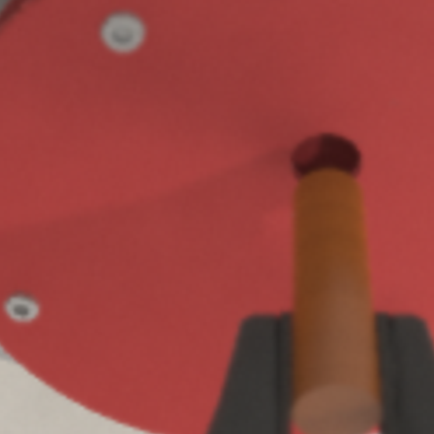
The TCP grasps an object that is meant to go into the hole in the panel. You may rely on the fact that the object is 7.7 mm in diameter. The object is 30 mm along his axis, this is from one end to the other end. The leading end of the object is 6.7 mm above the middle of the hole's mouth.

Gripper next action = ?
It's lined up and straight, so push it straight in.
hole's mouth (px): (326, 163)
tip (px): (328, 198)
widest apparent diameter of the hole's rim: 72 px
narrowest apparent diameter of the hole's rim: 58 px
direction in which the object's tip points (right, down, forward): [0.00, -0.73, 0.69]
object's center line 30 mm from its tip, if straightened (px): (337, 414)
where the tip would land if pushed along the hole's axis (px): (326, 162)
